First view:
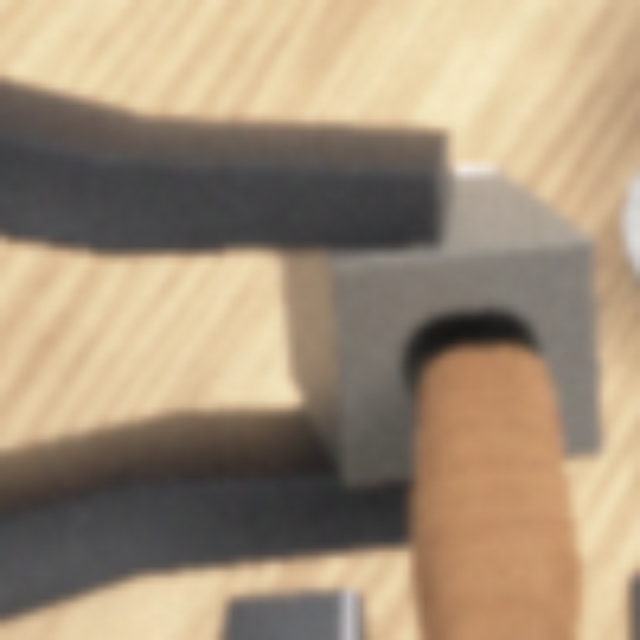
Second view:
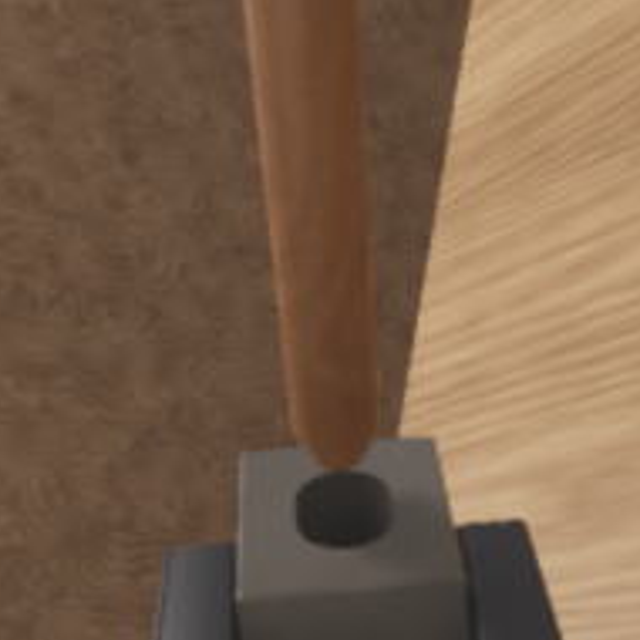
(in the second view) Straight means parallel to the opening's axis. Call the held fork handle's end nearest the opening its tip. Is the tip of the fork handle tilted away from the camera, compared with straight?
Yes
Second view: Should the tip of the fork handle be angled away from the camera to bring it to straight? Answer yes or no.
no
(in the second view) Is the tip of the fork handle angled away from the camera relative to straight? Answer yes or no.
yes
